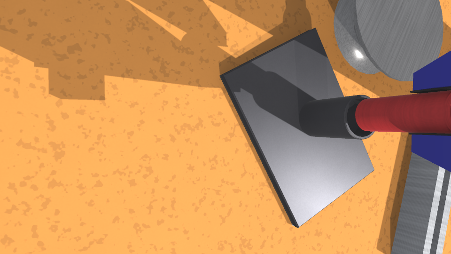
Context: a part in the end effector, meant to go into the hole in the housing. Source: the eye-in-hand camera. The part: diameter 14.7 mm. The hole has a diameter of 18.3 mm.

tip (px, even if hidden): (366, 115)
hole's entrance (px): (362, 117)
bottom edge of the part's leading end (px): (366, 128)
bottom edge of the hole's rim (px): (363, 136)
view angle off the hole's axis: 45°
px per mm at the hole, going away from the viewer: 1.7
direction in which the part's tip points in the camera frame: [-0.33, -0.02, 0.94]
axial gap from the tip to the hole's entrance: 2.2 mm
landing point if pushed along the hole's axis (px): (362, 115)

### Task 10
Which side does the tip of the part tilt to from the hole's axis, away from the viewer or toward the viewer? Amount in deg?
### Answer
0°

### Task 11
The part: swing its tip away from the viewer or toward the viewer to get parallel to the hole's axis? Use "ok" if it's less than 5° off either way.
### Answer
ok
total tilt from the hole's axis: 0°
